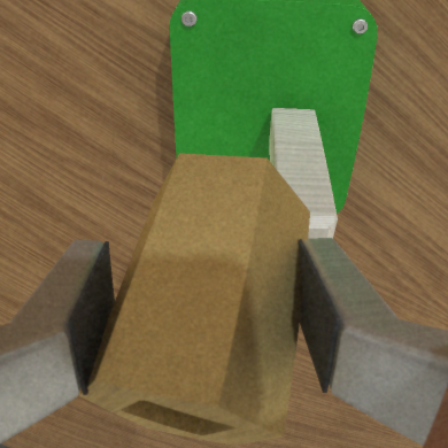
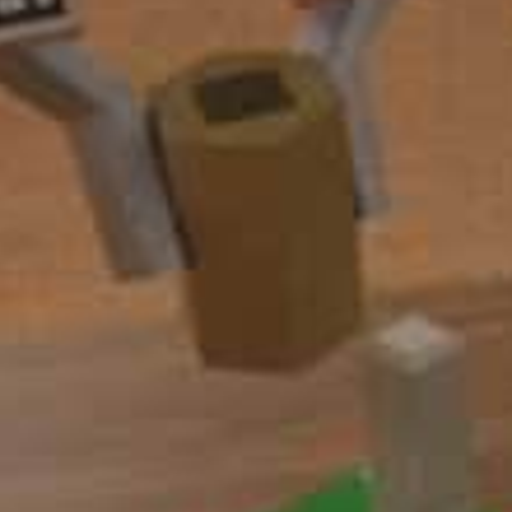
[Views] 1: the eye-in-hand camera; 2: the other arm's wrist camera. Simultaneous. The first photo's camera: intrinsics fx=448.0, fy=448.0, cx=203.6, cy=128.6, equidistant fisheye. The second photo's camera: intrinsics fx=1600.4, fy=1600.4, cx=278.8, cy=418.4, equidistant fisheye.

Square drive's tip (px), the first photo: (304, 243)
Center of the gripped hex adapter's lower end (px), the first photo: (229, 205)
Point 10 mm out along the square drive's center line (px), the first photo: (307, 280)
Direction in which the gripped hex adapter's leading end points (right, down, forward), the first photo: [0.22, -0.64, 0.74]
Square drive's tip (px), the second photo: (411, 334)
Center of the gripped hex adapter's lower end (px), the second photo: (273, 320)
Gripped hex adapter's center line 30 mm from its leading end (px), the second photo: (250, 155)
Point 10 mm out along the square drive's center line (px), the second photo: (407, 276)
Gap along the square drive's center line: 4 mm
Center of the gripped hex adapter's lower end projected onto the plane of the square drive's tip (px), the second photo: (275, 344)
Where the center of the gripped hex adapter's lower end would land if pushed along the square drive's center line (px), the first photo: (231, 190)
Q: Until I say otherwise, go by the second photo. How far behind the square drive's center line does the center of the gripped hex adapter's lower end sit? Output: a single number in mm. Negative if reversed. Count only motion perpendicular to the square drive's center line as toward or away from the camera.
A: 1
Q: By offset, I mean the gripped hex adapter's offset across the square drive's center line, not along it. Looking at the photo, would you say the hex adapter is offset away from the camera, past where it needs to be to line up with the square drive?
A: Yes
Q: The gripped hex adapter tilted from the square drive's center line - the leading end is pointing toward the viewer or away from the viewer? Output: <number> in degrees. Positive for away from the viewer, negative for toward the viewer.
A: 11
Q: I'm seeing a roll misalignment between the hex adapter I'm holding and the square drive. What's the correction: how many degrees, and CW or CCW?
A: 24° CCW
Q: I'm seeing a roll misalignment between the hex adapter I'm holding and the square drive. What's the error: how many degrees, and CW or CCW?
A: 24° CW
